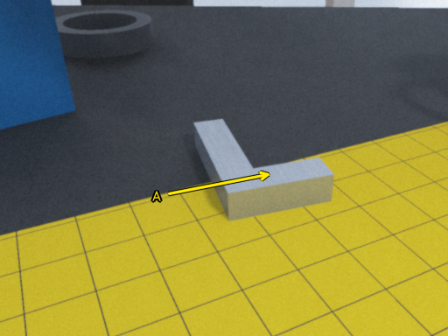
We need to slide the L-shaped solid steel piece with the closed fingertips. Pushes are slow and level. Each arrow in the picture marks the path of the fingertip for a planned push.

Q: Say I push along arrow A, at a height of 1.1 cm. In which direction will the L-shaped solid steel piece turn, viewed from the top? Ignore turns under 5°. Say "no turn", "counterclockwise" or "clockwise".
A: counterclockwise
